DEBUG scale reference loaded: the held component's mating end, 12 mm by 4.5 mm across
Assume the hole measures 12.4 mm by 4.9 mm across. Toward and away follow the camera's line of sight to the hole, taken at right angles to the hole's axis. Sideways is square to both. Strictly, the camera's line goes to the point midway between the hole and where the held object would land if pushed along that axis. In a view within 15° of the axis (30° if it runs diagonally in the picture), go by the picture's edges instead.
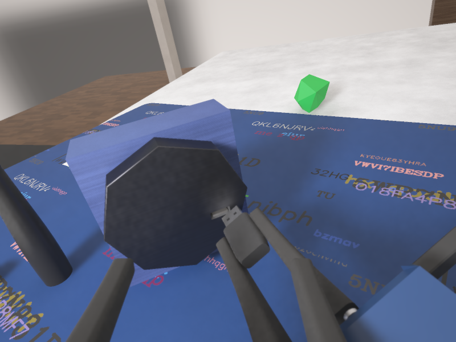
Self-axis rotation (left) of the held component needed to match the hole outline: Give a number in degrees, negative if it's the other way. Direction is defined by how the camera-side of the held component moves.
-27
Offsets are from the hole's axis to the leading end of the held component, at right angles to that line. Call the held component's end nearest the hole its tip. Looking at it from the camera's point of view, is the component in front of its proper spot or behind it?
behind
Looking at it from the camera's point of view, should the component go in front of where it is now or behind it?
front
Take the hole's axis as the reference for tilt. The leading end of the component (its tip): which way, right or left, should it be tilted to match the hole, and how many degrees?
Left, 2°
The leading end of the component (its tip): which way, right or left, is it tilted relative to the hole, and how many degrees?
Right, 2°
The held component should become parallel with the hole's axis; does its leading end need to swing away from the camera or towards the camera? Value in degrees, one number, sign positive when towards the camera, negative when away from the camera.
5
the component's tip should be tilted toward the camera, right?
yes
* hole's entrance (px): [220, 212]
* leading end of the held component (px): [231, 213]
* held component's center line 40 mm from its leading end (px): [254, 254]
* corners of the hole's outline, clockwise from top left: [210, 213], [229, 206], [230, 212], [211, 219]
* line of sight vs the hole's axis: 39°
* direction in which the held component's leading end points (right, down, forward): [-0.28, -0.37, 0.89]
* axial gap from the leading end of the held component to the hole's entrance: 2 mm
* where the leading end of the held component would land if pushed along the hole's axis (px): [229, 212]
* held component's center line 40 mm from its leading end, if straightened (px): [260, 257]
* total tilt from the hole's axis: 6°
